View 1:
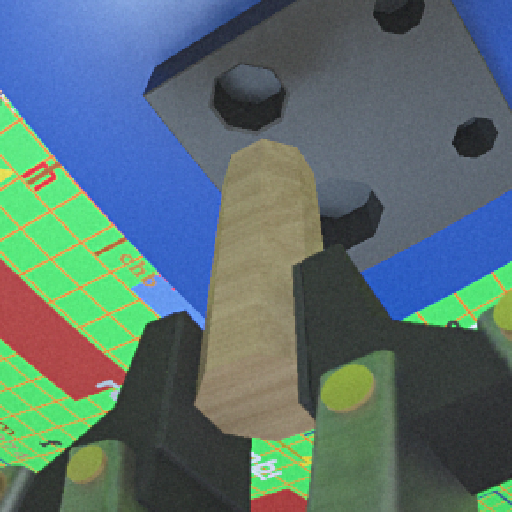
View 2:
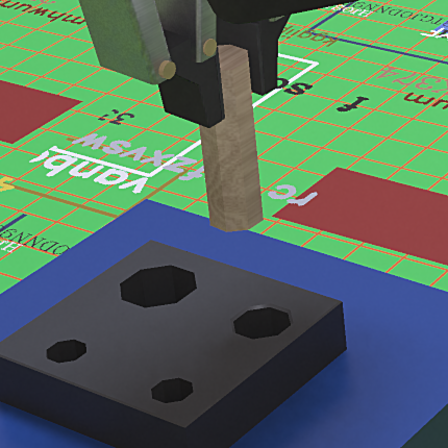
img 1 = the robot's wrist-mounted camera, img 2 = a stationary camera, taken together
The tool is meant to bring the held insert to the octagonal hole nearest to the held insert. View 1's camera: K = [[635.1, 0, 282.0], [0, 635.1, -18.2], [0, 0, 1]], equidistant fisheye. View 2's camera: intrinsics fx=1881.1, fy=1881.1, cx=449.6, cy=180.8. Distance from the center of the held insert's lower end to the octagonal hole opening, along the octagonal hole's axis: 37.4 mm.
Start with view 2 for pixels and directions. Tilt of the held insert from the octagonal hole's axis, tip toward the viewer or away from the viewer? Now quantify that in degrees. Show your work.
If it were straight, the held insert would be seen about 61° from end-on
It's seen about 58° from end-on
Its back end leans 61 - 58 = 3° toward the viewer, so its tip points away from the viewer
=> Away, 3°
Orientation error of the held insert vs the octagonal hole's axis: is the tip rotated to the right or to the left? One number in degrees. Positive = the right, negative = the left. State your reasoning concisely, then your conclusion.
Tip at x=236, y=216
30 mm back along its center line: x=226, y=122
If it were straight, that would be at x=224, y=120
The difference has a component of 1.9 px to the right
At about 3.72 px/mm, that's 1.9 / 3.72 = 0.5 mm
Its back end leans asin(0.5 / 30) = 1° that way, so its tip points to the left
=> -1
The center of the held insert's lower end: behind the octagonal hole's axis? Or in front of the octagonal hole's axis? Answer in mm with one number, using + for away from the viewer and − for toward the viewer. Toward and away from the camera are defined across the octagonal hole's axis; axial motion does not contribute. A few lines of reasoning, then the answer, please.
View 2: tip at x=236, y=216, octagonal hole at x=261, y=321
View 1: tip at x=268, y=179, octagonal hole at x=248, y=99
Let g be the gap along the axis, d the offset away from view 2's camera, and s the offset to the right in view 2
s ≈ -3.6 mm
In view 2 it looks 29.6 mm out along the axis: 0.84 g + 0.54 d = 29.6
In view 1 it looks 13.6 mm out along the axis: 0.44 g + 0.88 d - 0.17 s = 13.6
Solving: g = 37.9 mm, d = -4.2 mm
=> -4.2
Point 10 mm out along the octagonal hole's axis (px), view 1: x=247, y=120
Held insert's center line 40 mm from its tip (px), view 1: x=267, y=341
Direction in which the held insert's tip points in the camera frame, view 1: [-0.01, -0.22, 0.98]
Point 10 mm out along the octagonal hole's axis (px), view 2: x=258, y=291
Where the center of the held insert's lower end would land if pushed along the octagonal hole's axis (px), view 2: x=250, y=329
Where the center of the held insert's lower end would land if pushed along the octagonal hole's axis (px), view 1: x=268, y=89
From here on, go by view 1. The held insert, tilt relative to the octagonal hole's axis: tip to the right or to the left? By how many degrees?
0°
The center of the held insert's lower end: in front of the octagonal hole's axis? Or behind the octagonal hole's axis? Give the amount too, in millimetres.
In front, 2.8 mm
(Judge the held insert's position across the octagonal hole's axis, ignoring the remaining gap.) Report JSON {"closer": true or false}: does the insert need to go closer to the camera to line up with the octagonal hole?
{"closer": false}
